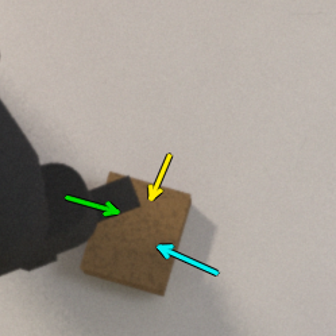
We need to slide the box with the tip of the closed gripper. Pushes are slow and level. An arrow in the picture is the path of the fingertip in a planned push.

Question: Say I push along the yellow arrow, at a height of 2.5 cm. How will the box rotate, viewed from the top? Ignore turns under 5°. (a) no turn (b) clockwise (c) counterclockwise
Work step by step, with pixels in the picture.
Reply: The push goes from (169, 155) to (151, 198).
In the picture, it goes mostly down.
The center of mass is at (136, 234).
The push's line passes through the center of mass.
Pushing down, through the center of mass, slides it with almost no turn.
Answer: a
